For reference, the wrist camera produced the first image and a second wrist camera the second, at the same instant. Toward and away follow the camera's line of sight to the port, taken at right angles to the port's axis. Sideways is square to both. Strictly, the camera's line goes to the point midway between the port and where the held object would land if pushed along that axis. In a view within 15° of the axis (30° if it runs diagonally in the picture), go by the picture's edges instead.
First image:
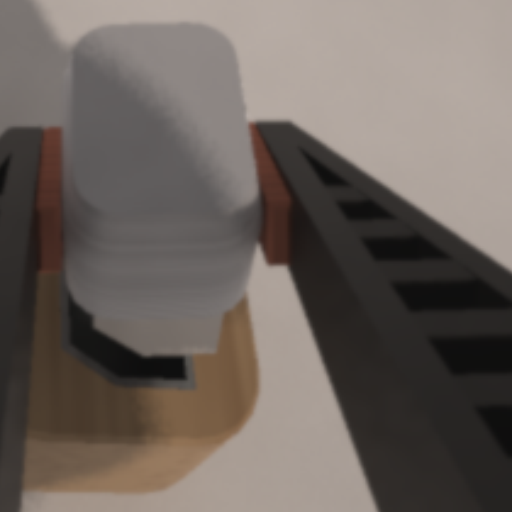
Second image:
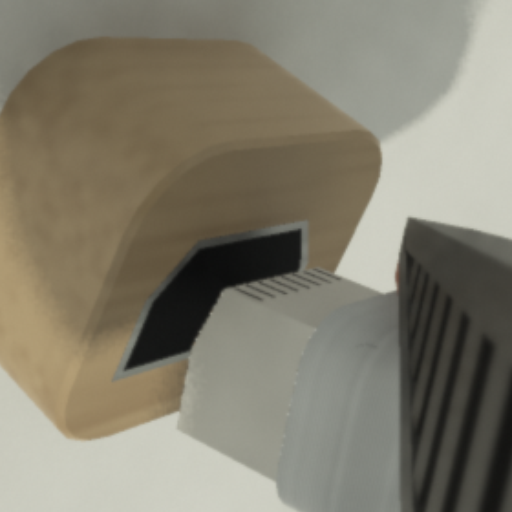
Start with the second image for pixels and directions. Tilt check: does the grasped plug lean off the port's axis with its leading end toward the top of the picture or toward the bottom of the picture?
down

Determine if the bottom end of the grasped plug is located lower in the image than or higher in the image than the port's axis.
lower

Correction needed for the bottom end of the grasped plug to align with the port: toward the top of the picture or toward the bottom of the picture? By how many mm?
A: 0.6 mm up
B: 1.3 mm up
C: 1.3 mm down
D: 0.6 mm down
B

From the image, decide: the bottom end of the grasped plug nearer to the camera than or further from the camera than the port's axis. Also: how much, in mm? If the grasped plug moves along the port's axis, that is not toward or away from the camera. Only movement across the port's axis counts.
further, 0.8 mm

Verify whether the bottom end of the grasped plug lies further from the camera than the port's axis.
yes

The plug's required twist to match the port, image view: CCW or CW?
CCW

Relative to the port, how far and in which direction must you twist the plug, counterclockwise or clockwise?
Twist it 2° counterclockwise.
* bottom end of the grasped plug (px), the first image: (149, 263)
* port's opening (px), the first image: (122, 282)
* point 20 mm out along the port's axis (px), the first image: (176, 205)
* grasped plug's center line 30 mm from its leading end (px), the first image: (158, 118)
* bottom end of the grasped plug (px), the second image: (259, 339)
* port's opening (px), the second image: (227, 293)
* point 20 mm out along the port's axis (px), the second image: (364, 416)
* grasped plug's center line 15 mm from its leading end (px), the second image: (381, 394)
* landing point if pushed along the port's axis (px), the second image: (221, 305)
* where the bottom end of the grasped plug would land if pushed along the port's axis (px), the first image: (134, 283)

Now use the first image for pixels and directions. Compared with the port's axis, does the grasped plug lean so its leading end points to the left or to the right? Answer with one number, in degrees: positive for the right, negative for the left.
15
